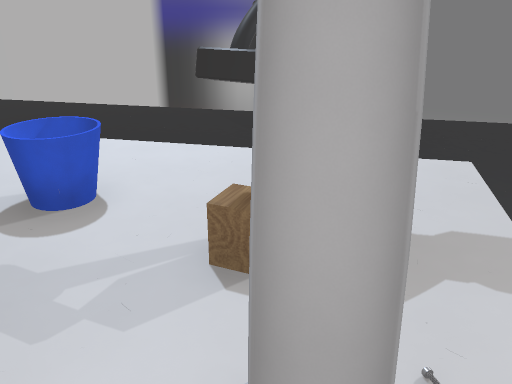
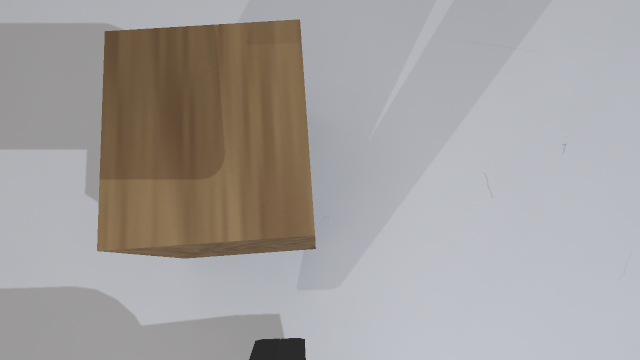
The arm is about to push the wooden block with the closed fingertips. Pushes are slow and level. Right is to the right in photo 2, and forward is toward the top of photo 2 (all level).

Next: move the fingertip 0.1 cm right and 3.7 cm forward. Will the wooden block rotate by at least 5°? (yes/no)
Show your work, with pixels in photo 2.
The push goes from (281, 348) to (286, 208).
In photo 2, it goes mostly up.
The center of mass is at (231, 161). Projected to the push's height, it's at (241, 174).
The push's line passes right of the center of mass.
Pushing up, right of the center of mass, turns it counterclockwise.
Answer: yes

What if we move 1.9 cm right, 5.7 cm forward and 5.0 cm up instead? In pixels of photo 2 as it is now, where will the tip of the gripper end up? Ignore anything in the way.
(372, 55)
